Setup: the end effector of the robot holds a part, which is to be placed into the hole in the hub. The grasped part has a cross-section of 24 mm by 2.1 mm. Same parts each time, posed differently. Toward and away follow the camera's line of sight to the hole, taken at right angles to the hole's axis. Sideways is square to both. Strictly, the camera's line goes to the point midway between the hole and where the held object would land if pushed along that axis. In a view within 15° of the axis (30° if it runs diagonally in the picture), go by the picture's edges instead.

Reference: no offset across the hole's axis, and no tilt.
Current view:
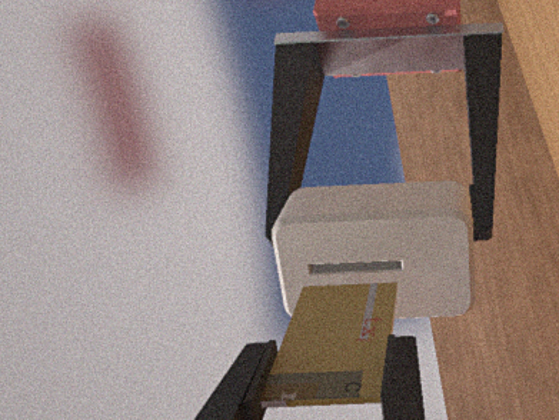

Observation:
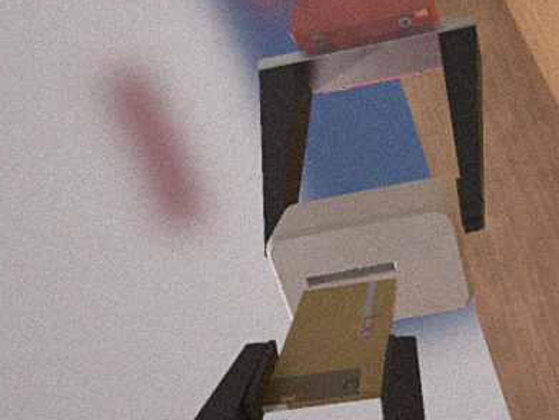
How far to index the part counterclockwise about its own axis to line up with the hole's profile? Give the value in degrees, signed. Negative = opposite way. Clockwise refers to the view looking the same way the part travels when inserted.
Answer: +3
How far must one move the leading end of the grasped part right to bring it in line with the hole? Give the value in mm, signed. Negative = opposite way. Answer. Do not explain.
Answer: -1
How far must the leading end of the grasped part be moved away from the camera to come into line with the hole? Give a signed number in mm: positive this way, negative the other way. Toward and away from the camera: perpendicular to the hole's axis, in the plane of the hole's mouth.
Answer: +4
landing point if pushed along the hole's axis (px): [357, 262]
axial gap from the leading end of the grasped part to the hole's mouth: 10 mm

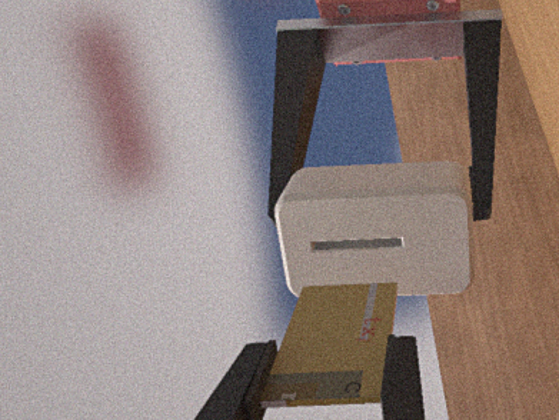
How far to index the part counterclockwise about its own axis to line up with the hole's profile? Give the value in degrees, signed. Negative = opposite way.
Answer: 0
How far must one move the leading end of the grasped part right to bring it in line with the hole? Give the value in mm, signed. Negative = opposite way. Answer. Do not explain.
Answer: -1
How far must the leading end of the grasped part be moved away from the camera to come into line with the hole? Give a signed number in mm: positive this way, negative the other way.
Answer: -4
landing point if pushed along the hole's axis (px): [357, 258]
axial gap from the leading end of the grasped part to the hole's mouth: 11 mm

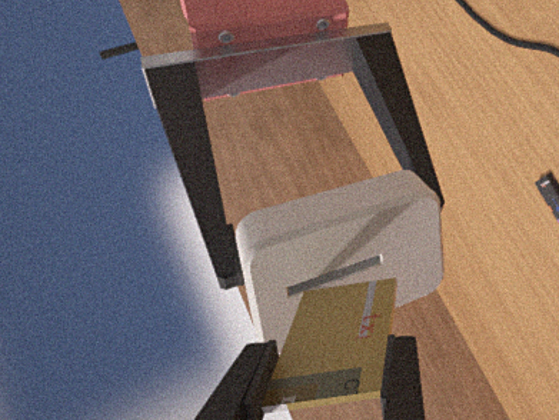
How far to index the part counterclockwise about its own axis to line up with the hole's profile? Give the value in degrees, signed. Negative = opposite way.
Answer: -7
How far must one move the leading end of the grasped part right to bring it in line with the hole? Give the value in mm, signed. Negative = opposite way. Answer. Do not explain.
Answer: -2
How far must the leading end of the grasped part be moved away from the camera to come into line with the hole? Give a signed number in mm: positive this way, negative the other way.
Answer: -1
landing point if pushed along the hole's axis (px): [344, 274]
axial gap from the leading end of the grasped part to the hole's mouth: 6 mm

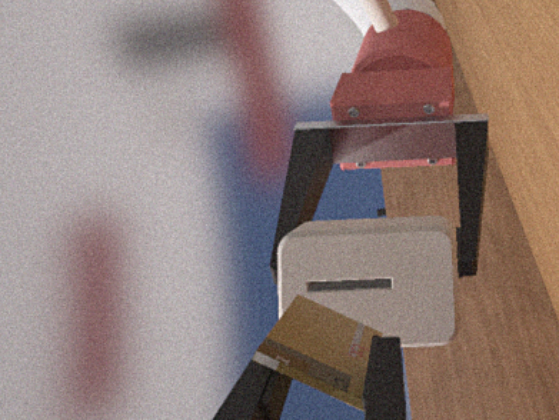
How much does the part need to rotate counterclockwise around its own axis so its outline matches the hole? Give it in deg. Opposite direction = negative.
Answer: +27
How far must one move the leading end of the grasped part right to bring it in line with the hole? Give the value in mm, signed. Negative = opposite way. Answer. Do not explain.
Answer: -2
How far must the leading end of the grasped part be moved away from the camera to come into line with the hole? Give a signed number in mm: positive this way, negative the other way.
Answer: -1
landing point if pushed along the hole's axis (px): [353, 291]
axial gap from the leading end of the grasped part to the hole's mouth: 19 mm

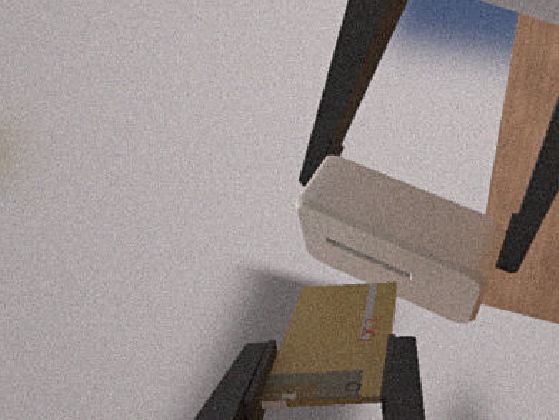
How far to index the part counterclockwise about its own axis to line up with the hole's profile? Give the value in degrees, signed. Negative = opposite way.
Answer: -14
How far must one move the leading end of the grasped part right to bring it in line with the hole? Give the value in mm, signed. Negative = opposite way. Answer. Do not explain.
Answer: 0
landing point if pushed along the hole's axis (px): [366, 257]
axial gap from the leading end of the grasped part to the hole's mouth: 8 mm

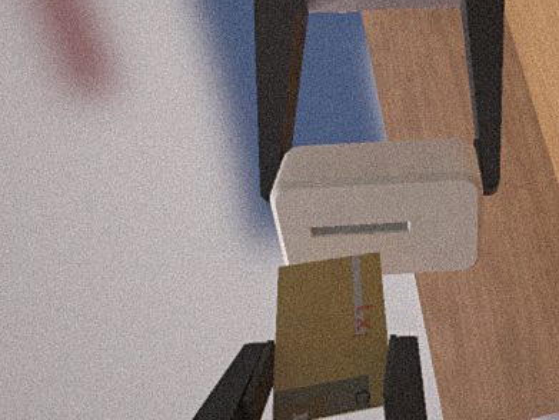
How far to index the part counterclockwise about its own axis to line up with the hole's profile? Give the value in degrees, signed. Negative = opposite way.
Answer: +2
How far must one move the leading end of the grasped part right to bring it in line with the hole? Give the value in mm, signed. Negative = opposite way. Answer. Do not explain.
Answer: +6
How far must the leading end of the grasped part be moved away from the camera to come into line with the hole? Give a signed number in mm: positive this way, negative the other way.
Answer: -2
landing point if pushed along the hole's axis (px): [335, 232]
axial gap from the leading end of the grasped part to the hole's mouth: 9 mm

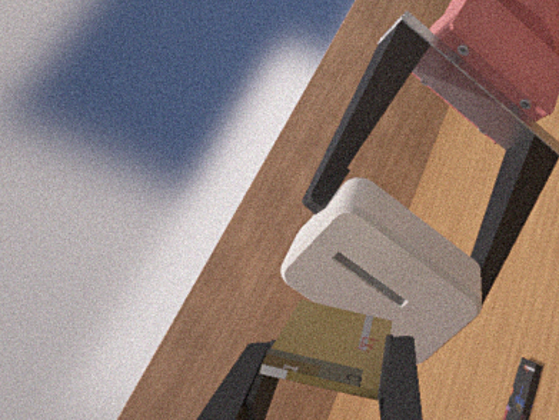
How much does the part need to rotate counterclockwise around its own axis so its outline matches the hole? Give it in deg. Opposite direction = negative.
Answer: -27
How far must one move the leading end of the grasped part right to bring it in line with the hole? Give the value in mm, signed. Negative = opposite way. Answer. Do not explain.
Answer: +4
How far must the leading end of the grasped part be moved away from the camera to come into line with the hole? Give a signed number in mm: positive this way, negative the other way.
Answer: +1
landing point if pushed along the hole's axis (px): [356, 275]
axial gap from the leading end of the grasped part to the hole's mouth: 14 mm
